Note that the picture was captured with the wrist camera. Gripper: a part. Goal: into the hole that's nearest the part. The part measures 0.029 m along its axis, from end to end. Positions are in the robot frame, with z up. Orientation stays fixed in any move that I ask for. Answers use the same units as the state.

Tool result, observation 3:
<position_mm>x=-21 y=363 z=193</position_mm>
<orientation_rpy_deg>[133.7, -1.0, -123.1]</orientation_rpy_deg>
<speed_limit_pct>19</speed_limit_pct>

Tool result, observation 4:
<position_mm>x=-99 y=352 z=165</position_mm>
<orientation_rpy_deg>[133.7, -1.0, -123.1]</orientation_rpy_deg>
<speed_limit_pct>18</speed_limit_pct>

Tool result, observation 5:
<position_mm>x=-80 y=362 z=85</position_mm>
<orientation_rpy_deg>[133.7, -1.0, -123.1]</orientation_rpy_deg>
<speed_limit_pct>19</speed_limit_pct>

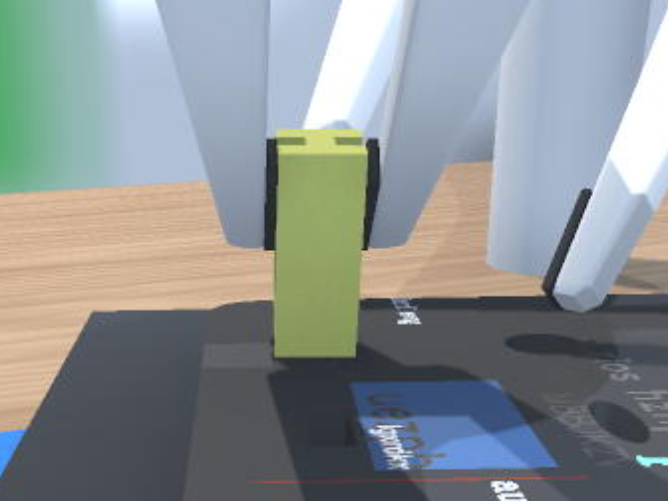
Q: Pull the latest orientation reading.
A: [133.7, -1.0, -123.1]

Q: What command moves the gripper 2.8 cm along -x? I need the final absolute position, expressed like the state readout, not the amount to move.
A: x=-108 y=362 z=85

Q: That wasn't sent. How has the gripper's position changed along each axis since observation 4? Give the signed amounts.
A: x=19 y=10 z=-80
